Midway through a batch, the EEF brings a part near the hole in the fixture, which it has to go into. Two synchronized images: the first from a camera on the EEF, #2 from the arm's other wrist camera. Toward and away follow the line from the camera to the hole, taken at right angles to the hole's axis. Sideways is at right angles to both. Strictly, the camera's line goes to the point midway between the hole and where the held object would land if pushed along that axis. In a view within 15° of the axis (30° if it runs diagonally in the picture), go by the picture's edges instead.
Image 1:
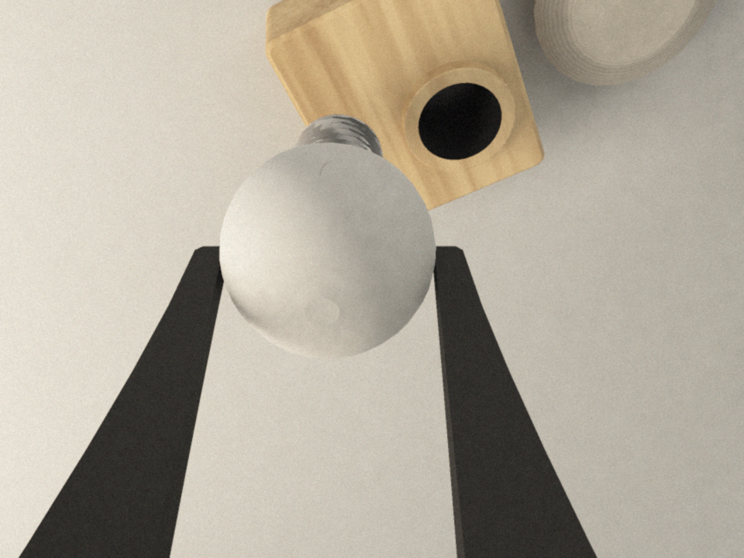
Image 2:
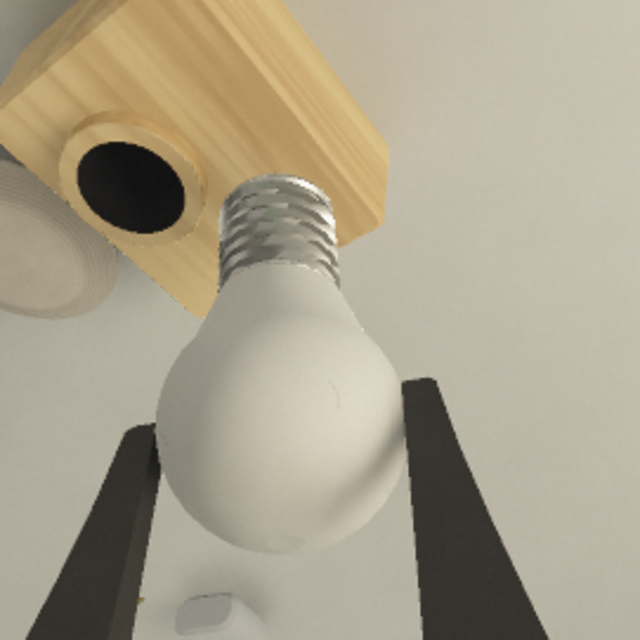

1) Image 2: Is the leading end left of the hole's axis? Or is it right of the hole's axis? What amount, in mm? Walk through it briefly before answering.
Leading end at (277, 215), hole at (131, 190)
Gap along the axis ≈ 16.8 mm
Pushed straight in, it lands at (286, 170)
Its miss has a component of 143.3 px right
Scale that way ≈ 4.3 px/mm
Offset = 143.3 / 4.3 = 33.3 mm
=> Right, 33.3 mm
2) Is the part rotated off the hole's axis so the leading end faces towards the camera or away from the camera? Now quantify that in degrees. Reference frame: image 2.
Towards, 3°
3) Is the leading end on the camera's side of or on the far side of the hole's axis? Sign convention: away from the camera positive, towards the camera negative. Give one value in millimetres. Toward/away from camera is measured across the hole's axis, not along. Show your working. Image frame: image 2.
Image 2: leading end at (277, 215), hole at (131, 190)
Image 1: leading end at (339, 155), hole at (460, 122)
Let g be the gap along the axis, d the offset away from image 2's camera, and s the offset to the right in image 2
s ≈ 33.3 mm
In image 2 it looks -8.0 mm out along the axis: 0.65 g + 0.76 d - 0.09 s = -8.0
In image 1 it looks -6.9 mm out along the axis: 0.51 g - 0.44 d - 0.74 s = -6.9
Solving: g = 16.7 mm, d = -20.9 mm
=> -20.9
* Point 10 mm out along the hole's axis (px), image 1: (467, 138)
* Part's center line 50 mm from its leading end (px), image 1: (329, 239)
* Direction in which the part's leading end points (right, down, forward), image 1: [0.00, -0.54, 0.84]
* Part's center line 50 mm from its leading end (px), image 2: (282, 405)
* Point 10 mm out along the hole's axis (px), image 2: (121, 216)
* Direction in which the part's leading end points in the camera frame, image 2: [-0.05, -0.86, 0.50]
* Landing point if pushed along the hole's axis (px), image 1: (334, 127)
